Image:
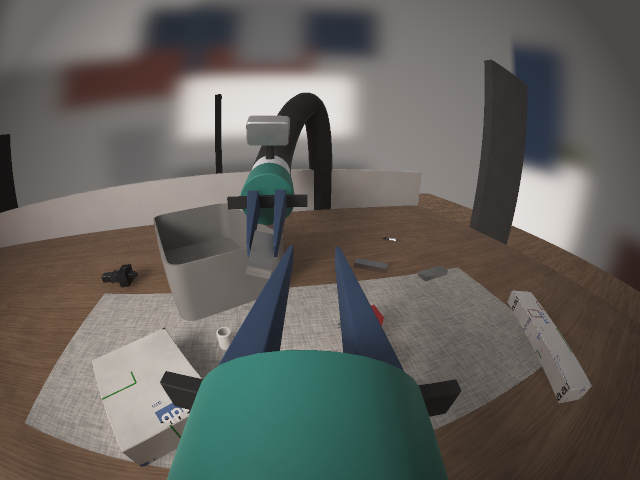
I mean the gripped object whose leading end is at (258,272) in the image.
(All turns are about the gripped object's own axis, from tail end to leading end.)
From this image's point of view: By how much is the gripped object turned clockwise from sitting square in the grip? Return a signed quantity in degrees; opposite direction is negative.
16
